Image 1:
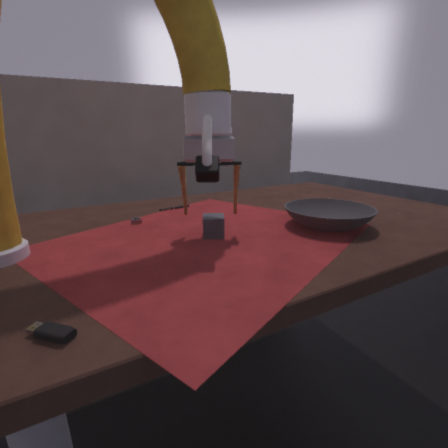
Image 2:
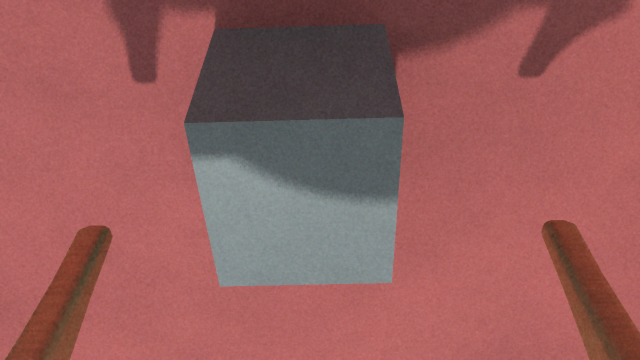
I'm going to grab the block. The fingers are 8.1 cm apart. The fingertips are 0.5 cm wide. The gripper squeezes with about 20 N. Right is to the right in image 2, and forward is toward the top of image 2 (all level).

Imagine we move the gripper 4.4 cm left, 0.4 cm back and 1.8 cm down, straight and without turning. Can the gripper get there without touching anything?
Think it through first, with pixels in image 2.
Path of the gripper's tip: [326, 230] to [123, 184]
Height above the table: 3.9 cm to 2.1 cm
After 3.0 cm, a finger hits the block at [394, 231].
Answer: No.

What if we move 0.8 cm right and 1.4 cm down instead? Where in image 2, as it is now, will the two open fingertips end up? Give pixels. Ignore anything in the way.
[169, 184] and [560, 179]

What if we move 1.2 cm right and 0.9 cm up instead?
[167, 267] and [627, 262]
